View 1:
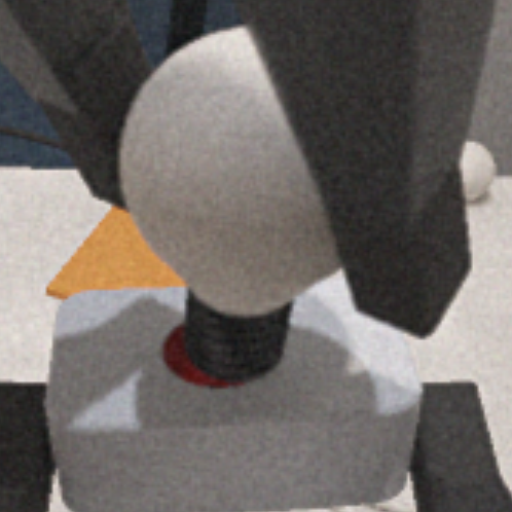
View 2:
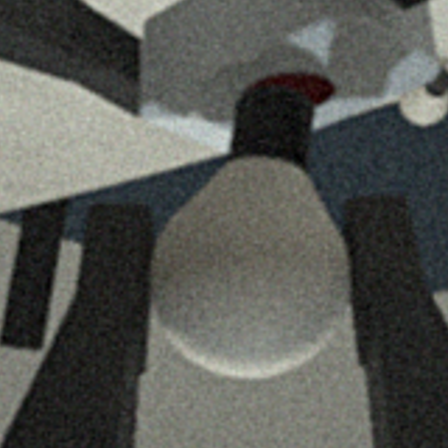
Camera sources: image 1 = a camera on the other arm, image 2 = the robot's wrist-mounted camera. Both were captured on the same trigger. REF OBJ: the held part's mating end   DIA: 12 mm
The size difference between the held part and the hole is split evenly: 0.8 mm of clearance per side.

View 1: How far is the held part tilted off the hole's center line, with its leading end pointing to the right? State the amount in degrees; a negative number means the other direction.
-5
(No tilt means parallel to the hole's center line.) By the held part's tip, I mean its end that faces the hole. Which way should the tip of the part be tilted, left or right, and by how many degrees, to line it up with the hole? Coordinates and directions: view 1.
Right, 5 degrees
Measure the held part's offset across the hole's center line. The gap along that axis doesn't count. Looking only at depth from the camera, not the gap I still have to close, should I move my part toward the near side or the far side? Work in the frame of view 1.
Toward the far side.
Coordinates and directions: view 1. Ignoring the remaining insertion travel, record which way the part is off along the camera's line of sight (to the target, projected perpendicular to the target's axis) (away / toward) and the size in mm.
Toward, 1.5 mm
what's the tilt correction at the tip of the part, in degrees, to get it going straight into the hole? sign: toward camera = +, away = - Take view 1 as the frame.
+10°
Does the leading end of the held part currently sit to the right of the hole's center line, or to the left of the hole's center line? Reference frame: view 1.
right
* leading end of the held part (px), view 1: (233,345)
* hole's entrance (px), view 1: (219,349)
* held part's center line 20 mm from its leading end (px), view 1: (249,218)
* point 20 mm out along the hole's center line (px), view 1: (216,206)
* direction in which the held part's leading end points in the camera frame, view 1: [-0.08, 0.83, 0.56]
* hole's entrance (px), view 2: (290,93)
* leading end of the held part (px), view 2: (276,105)
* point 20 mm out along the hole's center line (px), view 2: (298,221)
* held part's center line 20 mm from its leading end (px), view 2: (257,230)
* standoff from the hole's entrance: 1.9 mm
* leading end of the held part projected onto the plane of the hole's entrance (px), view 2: (275,93)
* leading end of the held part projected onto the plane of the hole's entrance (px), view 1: (233,357)
